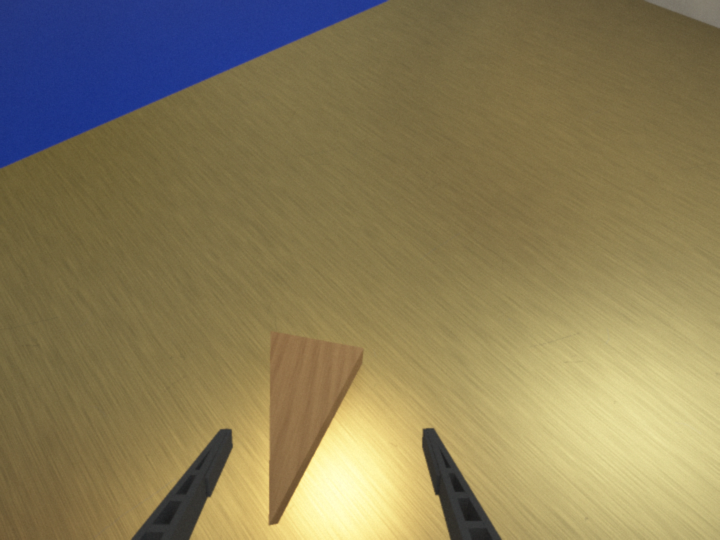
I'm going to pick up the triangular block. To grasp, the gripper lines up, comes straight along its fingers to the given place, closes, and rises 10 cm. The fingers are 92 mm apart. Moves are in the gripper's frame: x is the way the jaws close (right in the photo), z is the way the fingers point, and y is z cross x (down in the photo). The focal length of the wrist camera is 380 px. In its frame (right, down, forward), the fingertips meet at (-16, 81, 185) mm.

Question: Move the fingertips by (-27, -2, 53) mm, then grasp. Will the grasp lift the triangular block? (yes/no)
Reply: yes
